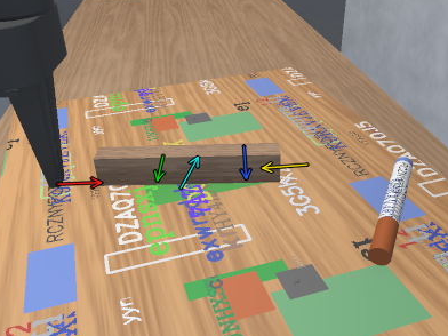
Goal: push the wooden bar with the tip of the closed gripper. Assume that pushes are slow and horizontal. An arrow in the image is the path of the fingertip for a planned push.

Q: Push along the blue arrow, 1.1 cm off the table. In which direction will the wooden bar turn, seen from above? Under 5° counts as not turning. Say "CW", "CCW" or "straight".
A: CW
